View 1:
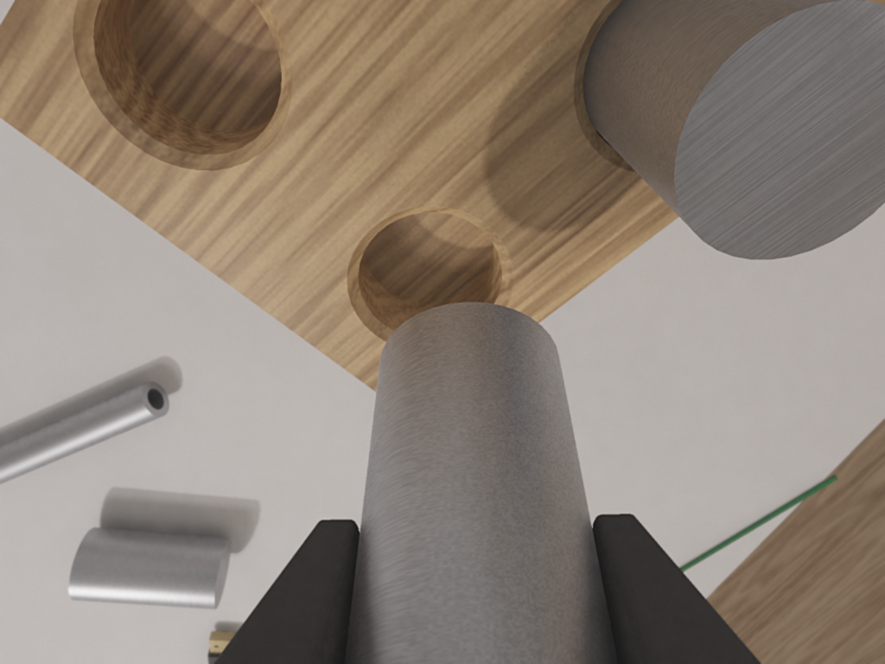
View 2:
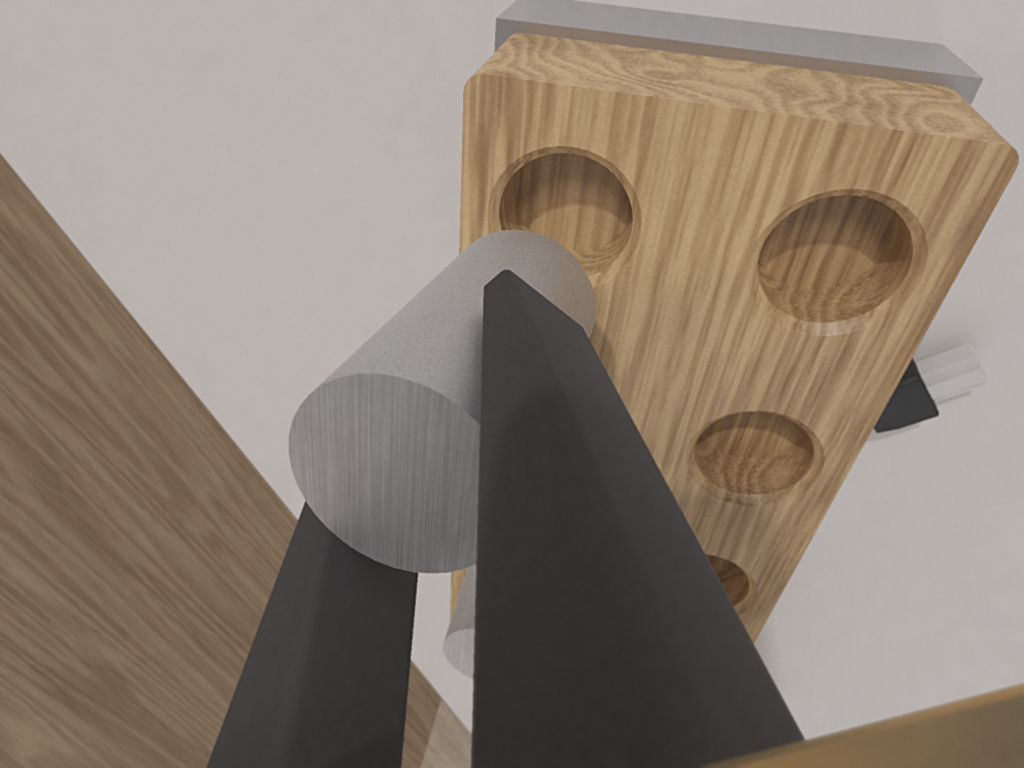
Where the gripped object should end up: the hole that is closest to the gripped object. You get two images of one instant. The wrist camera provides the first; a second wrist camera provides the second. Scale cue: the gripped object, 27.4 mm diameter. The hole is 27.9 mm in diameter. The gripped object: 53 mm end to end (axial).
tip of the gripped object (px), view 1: (469, 370)
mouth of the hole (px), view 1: (431, 284)
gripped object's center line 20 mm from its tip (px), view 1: (473, 484)
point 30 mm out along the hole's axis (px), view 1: (438, 384)
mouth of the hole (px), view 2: (563, 223)
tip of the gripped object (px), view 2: (519, 305)
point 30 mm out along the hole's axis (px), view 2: (535, 299)
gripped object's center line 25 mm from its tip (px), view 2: (475, 368)
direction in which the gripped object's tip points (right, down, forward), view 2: [0.28, -0.47, 0.84]
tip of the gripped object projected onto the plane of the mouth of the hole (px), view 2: (545, 237)
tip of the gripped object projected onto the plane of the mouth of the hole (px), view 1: (456, 283)

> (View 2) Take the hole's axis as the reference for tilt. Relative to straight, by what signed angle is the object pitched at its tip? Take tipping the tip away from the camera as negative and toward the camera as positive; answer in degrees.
-7.5°

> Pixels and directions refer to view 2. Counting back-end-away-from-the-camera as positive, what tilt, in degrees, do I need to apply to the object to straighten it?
7.5 degrees

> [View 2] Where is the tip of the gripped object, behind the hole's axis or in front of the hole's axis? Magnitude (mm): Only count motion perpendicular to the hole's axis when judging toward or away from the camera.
behind, 4.3 mm

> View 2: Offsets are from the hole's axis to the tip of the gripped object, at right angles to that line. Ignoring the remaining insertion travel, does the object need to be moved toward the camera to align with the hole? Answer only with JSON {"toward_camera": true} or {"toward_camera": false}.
{"toward_camera": true}
